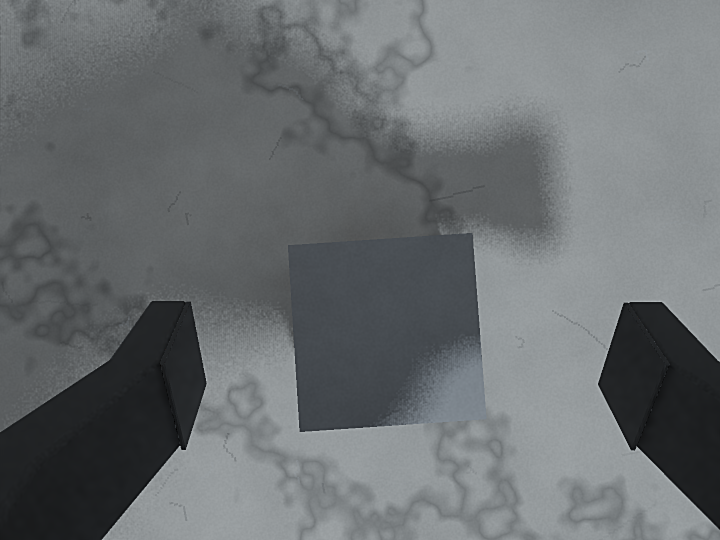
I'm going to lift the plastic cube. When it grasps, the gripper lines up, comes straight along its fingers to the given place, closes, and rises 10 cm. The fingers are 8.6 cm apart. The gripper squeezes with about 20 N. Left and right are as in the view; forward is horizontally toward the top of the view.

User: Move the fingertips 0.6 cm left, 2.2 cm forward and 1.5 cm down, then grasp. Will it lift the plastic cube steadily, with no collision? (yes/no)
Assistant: yes

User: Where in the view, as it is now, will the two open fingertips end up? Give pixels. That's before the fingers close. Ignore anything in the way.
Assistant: [194, 244] and [557, 245]

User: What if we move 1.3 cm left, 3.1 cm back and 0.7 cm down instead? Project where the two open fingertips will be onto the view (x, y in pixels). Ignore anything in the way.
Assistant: [146, 482] and [539, 482]

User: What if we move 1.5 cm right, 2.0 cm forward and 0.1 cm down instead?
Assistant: [272, 246] and [677, 247]
